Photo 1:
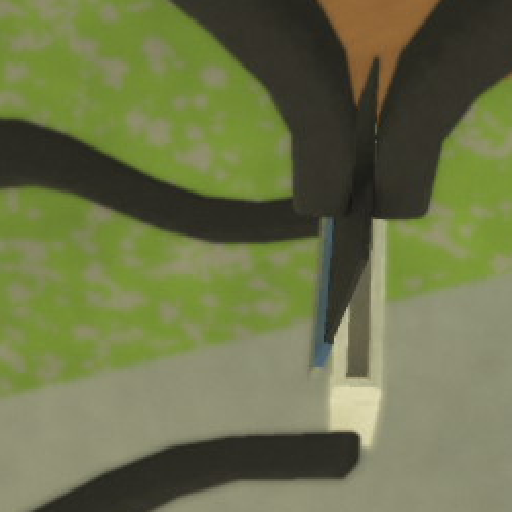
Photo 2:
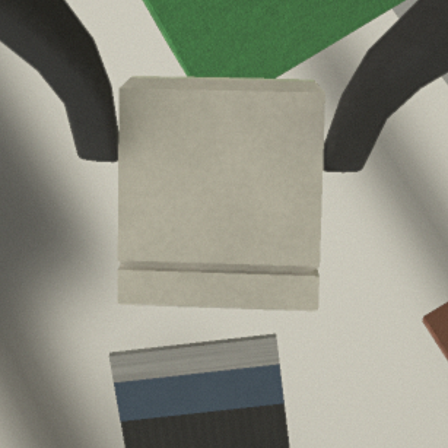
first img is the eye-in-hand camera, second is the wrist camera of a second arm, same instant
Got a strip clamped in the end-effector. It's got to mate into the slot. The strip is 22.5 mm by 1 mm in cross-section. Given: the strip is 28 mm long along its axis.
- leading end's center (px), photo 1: (319, 286)
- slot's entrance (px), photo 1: (361, 274)
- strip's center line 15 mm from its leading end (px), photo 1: (344, 222)
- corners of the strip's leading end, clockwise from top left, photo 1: (322, 199), (331, 200), (316, 381), (307, 380)
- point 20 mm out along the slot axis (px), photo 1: (368, 209)
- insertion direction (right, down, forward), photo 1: [-0.04, 0.42, 0.91]
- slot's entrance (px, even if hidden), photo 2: (217, 302)
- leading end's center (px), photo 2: (192, 344)
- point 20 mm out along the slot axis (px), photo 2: (215, 440)
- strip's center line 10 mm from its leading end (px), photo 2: (202, 410)
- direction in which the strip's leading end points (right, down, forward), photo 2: [-0.13, -0.96, -0.25]
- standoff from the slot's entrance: 4.4 mm
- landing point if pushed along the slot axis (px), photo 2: (193, 313)
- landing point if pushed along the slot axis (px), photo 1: (319, 298)
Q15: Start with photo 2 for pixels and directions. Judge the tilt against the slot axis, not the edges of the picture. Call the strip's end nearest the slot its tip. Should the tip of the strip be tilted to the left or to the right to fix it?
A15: The tip should be tilted to the right.
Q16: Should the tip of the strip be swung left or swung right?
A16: It should be swung right.
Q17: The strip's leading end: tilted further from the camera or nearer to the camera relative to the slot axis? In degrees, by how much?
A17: nearer, 9 degrees
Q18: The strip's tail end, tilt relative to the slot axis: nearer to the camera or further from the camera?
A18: further
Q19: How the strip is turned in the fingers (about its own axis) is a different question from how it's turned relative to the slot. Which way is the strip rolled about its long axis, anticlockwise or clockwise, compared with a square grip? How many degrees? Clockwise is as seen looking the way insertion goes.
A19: clockwise, 2 degrees
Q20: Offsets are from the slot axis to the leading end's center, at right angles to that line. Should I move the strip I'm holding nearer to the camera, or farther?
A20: I should move it farther.
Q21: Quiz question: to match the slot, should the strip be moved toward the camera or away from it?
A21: Away from it
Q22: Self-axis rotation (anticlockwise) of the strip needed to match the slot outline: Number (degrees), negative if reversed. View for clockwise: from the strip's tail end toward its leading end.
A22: 2
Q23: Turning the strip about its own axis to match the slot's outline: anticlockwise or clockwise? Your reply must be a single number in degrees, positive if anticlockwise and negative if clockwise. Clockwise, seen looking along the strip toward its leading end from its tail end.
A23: 2
